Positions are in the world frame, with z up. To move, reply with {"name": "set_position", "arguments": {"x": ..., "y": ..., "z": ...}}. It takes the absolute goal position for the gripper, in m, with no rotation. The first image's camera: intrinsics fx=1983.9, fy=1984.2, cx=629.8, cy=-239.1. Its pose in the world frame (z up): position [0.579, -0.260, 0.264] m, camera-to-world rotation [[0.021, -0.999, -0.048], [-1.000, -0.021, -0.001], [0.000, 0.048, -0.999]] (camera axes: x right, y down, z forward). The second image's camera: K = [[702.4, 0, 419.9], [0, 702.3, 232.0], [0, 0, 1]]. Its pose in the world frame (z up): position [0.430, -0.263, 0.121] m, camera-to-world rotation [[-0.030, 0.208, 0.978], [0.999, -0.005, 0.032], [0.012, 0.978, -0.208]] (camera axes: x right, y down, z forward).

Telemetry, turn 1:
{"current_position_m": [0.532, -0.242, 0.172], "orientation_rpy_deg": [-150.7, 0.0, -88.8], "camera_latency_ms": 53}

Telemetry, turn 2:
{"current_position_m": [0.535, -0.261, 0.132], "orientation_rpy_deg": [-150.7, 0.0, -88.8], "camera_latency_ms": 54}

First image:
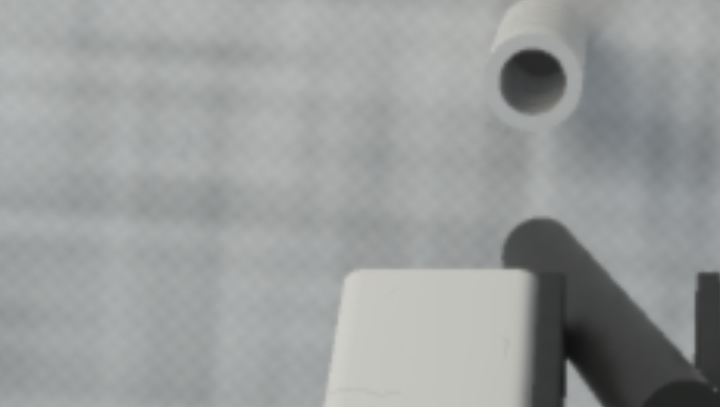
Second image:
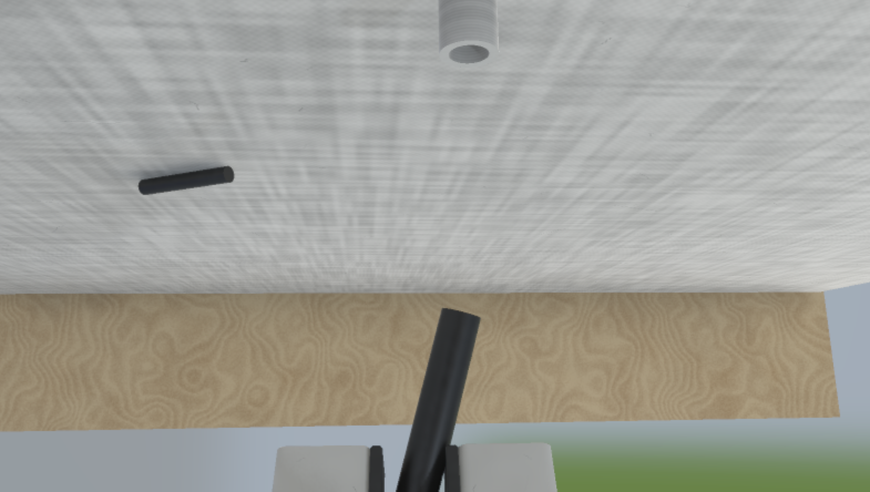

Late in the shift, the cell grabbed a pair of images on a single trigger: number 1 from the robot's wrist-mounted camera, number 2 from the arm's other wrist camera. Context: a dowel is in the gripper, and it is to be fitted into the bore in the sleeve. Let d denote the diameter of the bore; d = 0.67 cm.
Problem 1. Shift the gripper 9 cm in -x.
{"name": "set_position", "arguments": {"x": 0.445, "y": -0.261, "z": 0.132}}

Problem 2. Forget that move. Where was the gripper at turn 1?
[0.532, -0.242, 0.172]

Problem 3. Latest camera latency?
54 ms

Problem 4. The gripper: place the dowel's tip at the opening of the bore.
{"name": "set_position", "arguments": {"x": 0.539, "y": -0.258, "z": 0.089}}
